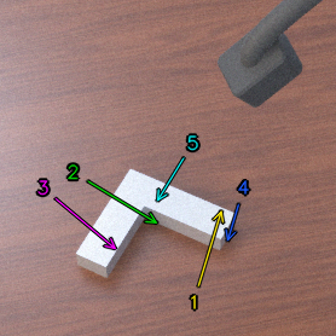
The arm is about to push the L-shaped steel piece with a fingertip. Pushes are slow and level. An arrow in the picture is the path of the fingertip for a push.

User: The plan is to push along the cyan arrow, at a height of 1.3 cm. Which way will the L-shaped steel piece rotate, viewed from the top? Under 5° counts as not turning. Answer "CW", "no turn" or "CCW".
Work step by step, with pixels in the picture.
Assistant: The push goes from (183, 158) to (157, 200).
In the picture, it goes mostly down.
The center of mass is at (149, 219).
The push's line passes through the center of mass.
Pushing down, through the center of mass, slides it with almost no turn.
Answer: no turn
